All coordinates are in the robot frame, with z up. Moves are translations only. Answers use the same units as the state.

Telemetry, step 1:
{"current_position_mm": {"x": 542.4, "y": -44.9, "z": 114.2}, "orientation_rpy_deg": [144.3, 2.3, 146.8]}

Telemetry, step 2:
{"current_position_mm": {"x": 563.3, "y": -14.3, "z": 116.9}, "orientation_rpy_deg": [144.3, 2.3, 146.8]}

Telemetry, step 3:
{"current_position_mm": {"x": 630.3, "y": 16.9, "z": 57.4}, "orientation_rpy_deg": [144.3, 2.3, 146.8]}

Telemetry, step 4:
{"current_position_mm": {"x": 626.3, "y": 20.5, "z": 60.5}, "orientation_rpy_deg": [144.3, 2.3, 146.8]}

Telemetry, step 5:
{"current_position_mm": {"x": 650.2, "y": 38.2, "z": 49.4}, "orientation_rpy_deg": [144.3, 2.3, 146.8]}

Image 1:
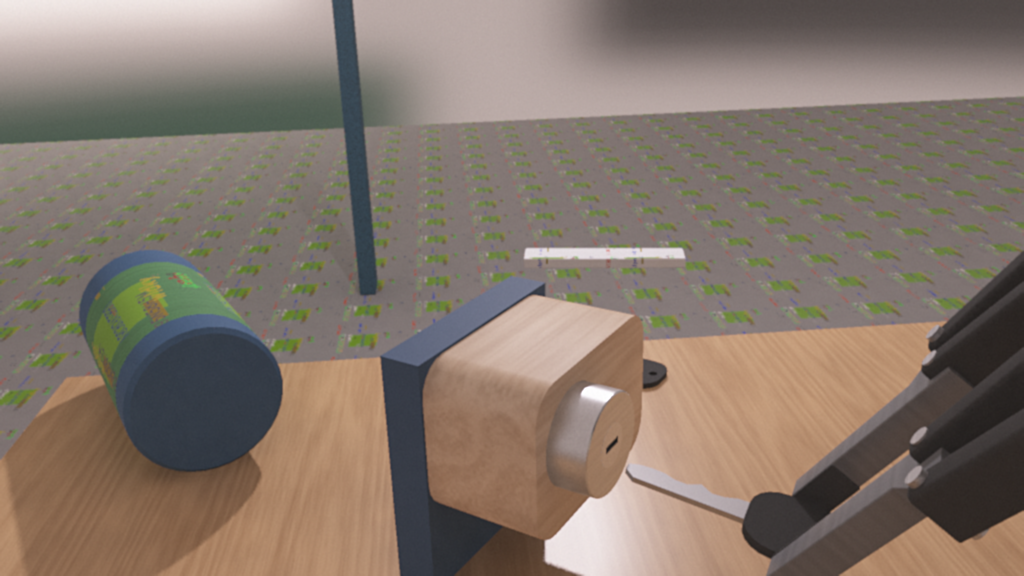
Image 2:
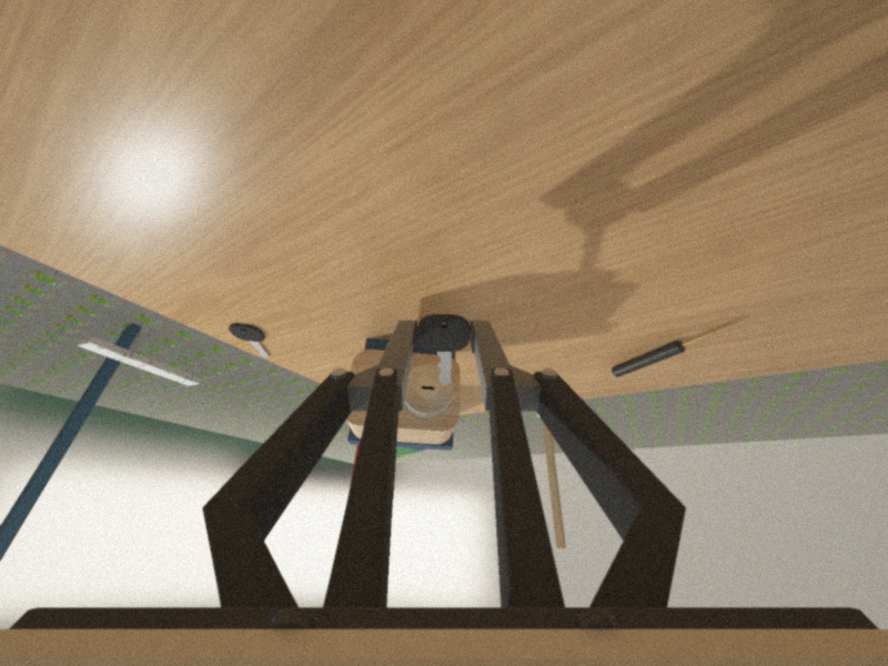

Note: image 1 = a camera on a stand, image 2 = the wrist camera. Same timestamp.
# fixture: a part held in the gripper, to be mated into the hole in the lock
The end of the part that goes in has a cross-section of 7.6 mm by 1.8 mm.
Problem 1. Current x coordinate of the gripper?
650.2 mm

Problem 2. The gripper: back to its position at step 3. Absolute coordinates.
{"x": 630.3, "y": 16.9, "z": 57.4}
